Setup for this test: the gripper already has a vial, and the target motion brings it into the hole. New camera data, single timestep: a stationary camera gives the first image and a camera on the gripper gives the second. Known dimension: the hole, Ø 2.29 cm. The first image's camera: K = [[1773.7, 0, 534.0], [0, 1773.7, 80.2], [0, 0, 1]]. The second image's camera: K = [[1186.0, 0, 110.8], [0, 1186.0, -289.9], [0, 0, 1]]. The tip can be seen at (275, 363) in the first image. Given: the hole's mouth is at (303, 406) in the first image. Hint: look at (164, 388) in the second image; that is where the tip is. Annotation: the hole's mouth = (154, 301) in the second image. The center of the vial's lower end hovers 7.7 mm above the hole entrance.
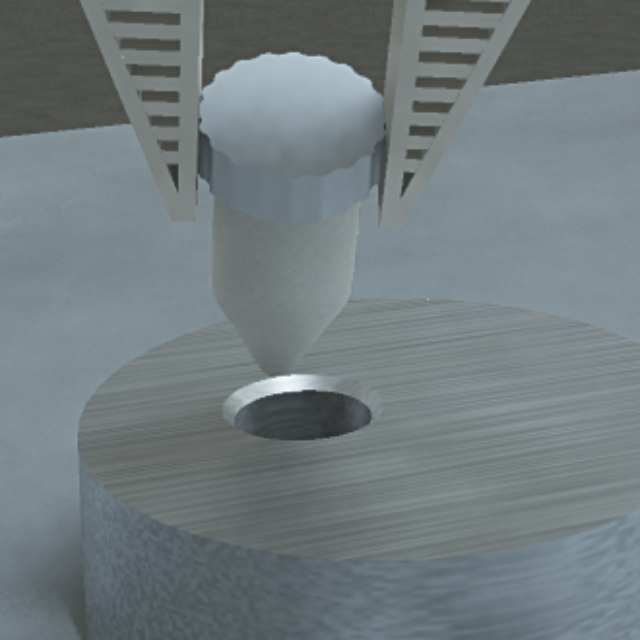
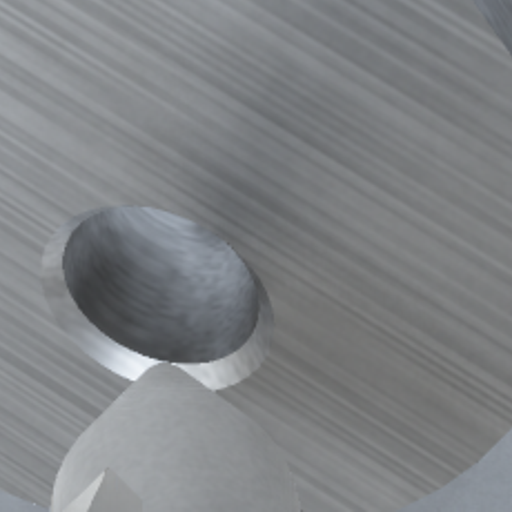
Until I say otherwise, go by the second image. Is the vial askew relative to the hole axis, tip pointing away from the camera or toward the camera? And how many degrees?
away, 25°
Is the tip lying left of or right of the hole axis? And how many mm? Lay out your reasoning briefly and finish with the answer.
Tip at (164, 388), hole at (154, 301)
Gap along the axis ≈ 7.7 mm
Pushed straight in, it lands at (181, 328)
Its miss has a component of 33.7 px right
Scale that way ≈ 9.16 px/mm
Offset = 33.7 / 9.16 = 3.7 mm
=> right, 3.7 mm
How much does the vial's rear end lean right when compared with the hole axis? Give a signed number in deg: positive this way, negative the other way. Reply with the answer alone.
11
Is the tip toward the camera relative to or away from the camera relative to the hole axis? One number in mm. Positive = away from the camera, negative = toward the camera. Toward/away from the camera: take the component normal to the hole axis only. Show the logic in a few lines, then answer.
The second image: tip at (164, 388), hole at (154, 301)
The first image: tip at (275, 363), hole at (303, 406)
Let g be the gap along the axis, d the offset away from the second image's camera, and s the offset to the right in the second image
s ≈ 3.7 mm
In the second image it looks 7.5 mm out along the axis: 0.77 g + 0.64 d - 0.01 s = 7.5
In the first image it looks -4.4 mm across the axis (right is positive): -0.53 d - 0.85 s = -4.4
Solving: g = 7.8 mm, d = 2.4 mm
=> 2.4
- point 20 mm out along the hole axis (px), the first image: (301, 293)
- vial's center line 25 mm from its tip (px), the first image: (283, 258)
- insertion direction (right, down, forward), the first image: [-0.02, 0.97, 0.23]
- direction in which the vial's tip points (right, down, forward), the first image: [-0.14, 0.76, 0.63]
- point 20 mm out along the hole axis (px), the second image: (102, 468)
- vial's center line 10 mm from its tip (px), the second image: (169, 447)
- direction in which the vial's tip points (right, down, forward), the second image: [0.00, 0.00, 1.00]
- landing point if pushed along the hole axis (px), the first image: (276, 406)
